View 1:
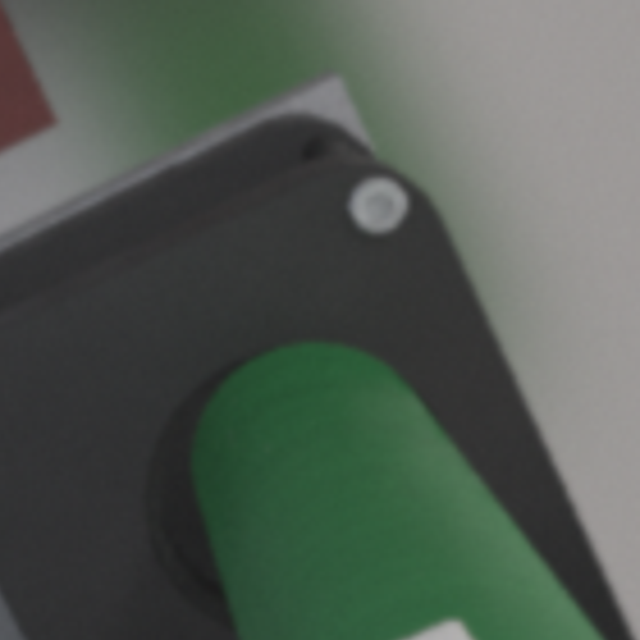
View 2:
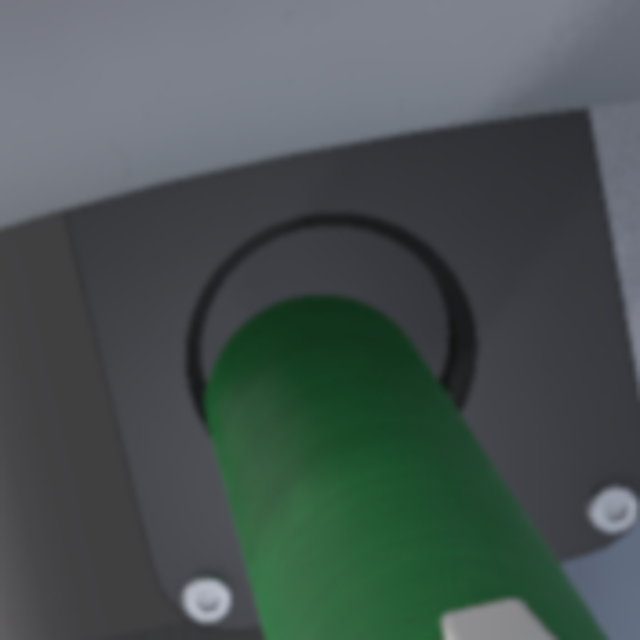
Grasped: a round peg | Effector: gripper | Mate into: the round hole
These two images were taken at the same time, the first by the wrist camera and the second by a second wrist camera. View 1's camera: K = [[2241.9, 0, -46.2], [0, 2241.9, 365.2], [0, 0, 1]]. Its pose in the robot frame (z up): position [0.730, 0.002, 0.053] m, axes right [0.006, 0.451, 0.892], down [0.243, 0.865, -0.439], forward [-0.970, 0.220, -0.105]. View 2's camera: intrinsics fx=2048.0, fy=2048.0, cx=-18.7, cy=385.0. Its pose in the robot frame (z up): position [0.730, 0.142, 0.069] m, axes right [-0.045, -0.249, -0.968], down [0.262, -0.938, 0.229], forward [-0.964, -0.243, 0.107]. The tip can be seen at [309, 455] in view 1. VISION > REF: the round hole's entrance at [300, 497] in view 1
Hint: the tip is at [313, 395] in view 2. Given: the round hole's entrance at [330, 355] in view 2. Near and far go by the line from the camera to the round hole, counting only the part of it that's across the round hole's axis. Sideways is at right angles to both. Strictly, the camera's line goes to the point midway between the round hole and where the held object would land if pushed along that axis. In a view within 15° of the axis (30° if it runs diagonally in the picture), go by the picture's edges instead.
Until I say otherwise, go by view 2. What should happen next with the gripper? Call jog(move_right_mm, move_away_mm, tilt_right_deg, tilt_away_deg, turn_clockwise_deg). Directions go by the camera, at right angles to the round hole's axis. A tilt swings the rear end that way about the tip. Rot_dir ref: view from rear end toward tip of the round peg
jog(3.5, -3.3, 0, -2, 0)
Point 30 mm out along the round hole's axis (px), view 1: [351, 597]
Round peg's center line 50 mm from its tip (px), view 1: [391, 615]
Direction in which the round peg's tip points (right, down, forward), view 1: [0.02, -0.22, 0.98]
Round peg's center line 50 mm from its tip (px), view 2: [389, 563]
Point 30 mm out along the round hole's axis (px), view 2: [367, 432]
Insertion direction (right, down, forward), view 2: [0.04, -0.26, 0.96]
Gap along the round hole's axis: 0.5 mm
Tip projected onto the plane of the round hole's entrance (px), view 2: [313, 394]
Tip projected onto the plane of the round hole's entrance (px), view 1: [308, 453]
